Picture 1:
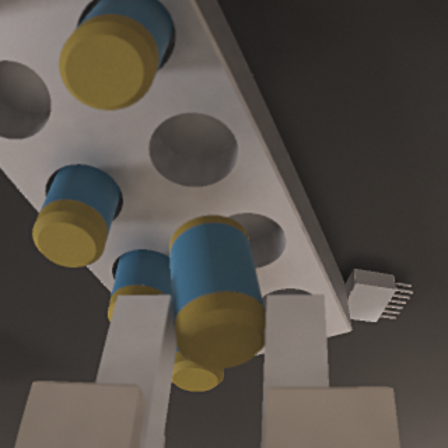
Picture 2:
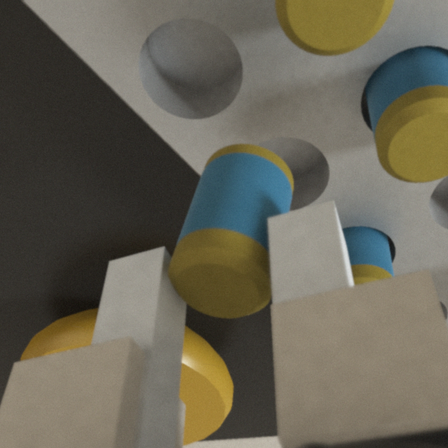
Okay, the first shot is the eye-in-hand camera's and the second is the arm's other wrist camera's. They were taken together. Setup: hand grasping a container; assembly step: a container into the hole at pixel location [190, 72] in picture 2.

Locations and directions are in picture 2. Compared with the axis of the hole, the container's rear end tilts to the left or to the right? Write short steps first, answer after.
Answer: Leading end at (249, 176)
30 mm back along its center line: (221, 278)
If it were straight, that would be at (243, 274)
The difference has a component of 20.9 px to the left
At about 5.28 px/mm, that's 20.9 / 5.28 = 4.0 mm
Its rear end leans asin(4.0 / 30) = 8° that way, so its leading end points to the right
=> left

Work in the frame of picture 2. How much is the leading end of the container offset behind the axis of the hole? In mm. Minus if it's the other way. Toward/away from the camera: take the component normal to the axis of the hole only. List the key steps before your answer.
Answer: Picture 2: leading end at (249, 176), hole at (190, 72)
Picture 1: leading end at (208, 240), hole at (247, 242)
Let g be the gap along the axis, d the offset away from picture 2's camera, and s the offset to the right in picture 2
s ≈ 16.2 mm
In picture 2 it looks 17.5 mm out along the axis: 0.47 g + 0.88 d - 0.11 s = 17.5
In picture 1 it looks -0.5 mm out along the axis: 0.69 g - 0.66 d - 0.29 s = -0.5
Solving: g = 17.9 mm, d = 12.4 mm
=> +12.4

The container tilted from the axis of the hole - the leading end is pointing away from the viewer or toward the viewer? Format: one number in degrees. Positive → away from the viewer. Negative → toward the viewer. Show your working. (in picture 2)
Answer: Leading end at (249, 176)
30 mm back along its center line: (221, 278)
If it were straight, that would be at (243, 274)
The difference has a component of 8.2 px away from the viewer
At about 3.62 px/mm, that's 8.2 / 3.62 = 2.3 mm
Its rear end leans asin(2.3 / 30) = 4° that way, so its leading end points toward the viewer
=> -4

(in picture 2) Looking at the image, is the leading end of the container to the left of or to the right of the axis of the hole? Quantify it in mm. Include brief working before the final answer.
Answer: Leading end at (249, 176), hole at (190, 72)
Gap along the axis ≈ 18.1 mm
Pushed straight in, it lands at (252, 130)
Its miss has a component of 69.1 px to the right
Scale that way ≈ 4.26 px/mm
Offset = 69.1 / 4.26 = 16.2 mm
=> 16.2 mm right

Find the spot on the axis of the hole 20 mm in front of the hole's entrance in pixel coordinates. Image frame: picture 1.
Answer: (247, 292)

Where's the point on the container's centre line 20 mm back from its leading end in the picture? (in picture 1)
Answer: (217, 299)

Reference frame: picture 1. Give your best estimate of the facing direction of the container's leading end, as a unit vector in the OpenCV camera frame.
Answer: [-0.21, -0.75, 0.62]

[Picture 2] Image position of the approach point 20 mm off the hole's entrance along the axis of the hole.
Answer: (179, 121)

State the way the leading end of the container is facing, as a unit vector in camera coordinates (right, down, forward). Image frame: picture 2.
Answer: [0.22, -0.78, 0.59]

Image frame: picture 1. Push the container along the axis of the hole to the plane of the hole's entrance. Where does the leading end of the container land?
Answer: (212, 196)

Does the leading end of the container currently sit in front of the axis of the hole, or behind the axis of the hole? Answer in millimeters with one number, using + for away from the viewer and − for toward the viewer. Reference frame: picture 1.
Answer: -17.3

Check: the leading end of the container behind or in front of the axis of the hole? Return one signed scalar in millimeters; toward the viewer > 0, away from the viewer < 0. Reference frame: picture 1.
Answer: +17.3
